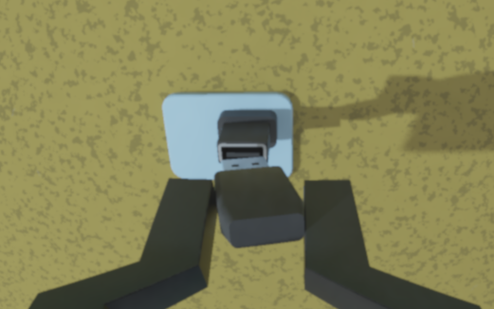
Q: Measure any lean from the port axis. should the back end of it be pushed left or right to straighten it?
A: left
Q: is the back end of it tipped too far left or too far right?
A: right
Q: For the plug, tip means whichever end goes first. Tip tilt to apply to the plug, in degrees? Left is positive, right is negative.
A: -9.9°
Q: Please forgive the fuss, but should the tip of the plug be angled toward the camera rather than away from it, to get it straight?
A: Yes
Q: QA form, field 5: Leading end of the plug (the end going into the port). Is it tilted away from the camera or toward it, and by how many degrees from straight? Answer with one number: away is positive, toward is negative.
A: 15.7°
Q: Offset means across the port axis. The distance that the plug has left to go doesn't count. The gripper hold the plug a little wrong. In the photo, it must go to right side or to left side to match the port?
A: Left side
